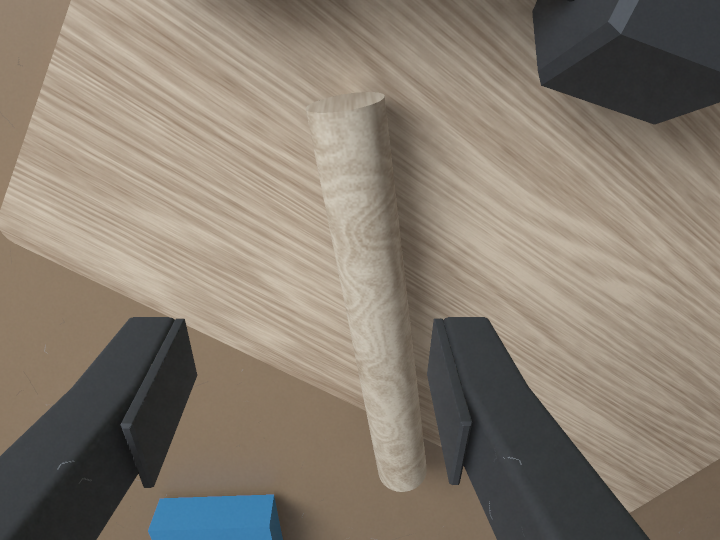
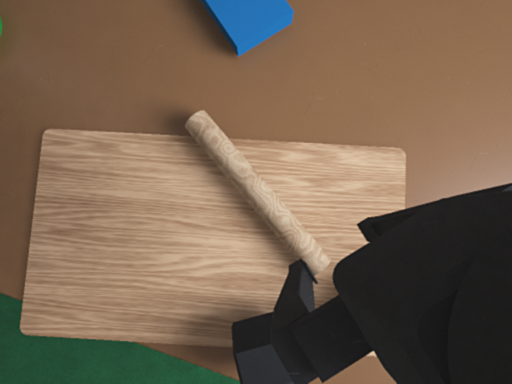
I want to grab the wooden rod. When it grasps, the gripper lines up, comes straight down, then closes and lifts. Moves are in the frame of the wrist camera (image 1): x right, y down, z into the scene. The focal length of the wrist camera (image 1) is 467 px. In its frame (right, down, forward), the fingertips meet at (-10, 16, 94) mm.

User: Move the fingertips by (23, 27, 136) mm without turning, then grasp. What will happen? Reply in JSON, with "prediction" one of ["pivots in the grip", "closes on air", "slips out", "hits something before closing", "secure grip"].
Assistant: {"prediction": "secure grip"}

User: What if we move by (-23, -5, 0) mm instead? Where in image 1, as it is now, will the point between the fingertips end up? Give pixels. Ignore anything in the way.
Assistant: (199, 324)

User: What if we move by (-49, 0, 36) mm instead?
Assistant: (151, 325)

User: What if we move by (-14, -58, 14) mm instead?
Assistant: (258, 87)
